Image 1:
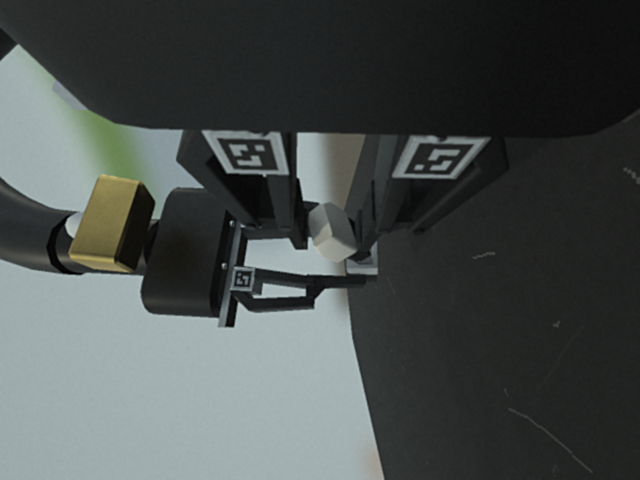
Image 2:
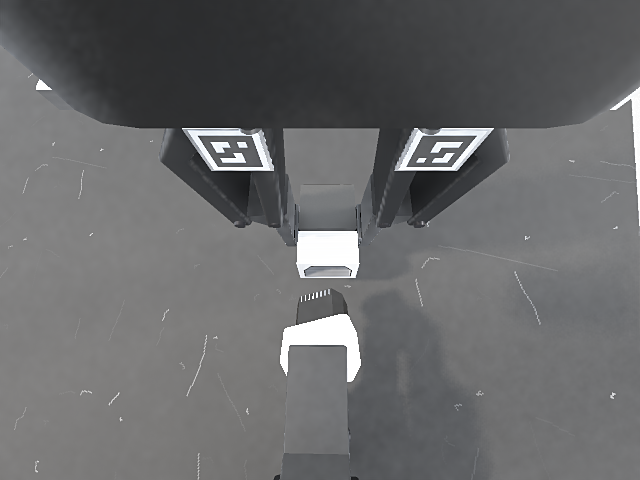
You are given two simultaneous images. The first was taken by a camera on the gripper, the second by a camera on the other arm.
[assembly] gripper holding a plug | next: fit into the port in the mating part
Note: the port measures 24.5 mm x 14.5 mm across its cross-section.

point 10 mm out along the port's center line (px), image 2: [328, 289]
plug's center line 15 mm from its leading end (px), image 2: [320, 326]
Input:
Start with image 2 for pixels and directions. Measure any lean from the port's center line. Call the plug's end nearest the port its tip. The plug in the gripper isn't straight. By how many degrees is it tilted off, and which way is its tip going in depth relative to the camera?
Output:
29.3°, tip away from the camera
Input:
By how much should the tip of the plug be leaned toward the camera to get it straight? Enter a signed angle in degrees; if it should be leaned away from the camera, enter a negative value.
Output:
29.3°
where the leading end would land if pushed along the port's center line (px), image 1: [358, 252]
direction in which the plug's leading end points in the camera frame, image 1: [0.64, 0.30, 0.71]
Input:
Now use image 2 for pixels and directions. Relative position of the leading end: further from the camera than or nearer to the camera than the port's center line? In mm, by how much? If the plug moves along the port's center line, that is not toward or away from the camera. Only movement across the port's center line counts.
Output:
2.1 mm nearer
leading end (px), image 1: [357, 244]
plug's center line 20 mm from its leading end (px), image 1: [339, 235]
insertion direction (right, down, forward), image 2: [0.00, -0.89, 0.45]
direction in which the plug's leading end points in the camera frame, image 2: [-0.01, -0.56, 0.83]
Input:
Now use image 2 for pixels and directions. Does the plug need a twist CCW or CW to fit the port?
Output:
It needs a 19.4° twist CW.
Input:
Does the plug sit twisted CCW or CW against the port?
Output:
It sits twisted 19.4° CCW.
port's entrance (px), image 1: [361, 247]
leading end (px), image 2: [320, 301]
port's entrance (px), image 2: [327, 271]
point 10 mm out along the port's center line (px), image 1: [360, 242]
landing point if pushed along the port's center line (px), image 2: [320, 270]
